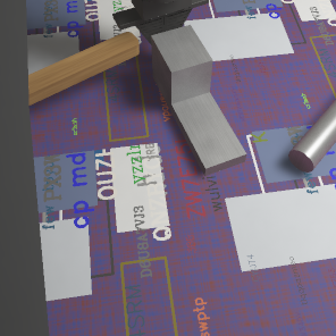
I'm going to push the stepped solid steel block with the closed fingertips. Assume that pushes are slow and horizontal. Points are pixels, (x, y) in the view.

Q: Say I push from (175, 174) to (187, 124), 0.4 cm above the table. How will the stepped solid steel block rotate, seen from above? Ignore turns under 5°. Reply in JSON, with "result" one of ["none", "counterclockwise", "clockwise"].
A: {"result": "counterclockwise"}
